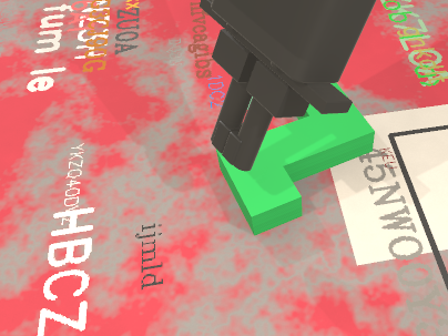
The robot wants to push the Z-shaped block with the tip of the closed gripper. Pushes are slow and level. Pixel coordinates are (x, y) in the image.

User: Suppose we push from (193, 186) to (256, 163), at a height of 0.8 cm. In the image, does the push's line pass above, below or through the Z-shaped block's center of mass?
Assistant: Through it

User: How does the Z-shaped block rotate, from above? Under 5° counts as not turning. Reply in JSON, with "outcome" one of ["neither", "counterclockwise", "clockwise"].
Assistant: {"outcome": "neither"}
